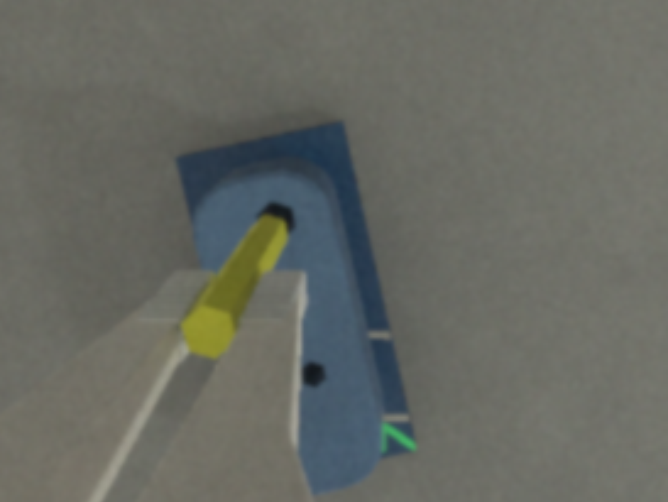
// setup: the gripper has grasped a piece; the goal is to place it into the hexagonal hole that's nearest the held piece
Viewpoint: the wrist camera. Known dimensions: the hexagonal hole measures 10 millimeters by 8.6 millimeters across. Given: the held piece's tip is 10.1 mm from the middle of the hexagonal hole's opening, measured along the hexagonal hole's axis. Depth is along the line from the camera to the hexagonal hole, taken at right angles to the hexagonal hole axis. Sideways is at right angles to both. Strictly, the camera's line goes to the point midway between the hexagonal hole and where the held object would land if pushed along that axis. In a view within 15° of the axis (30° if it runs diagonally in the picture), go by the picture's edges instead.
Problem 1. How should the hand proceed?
It's lined up and straight, so slide it straight in.

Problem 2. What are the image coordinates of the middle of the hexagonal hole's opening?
[276, 221]

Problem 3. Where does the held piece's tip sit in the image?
[269, 232]

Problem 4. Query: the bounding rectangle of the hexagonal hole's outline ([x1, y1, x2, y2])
[256, 202, 295, 240]

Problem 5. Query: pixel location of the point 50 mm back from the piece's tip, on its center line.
[220, 313]

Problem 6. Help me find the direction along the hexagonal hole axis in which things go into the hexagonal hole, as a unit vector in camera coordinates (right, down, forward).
[-0.05, -0.11, 0.99]

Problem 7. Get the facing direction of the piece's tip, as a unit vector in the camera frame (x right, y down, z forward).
[-0.05, -0.10, 0.99]

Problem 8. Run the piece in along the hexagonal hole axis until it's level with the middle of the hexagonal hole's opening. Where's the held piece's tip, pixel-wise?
[276, 221]

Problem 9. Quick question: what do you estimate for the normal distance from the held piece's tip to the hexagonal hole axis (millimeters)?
0 mm
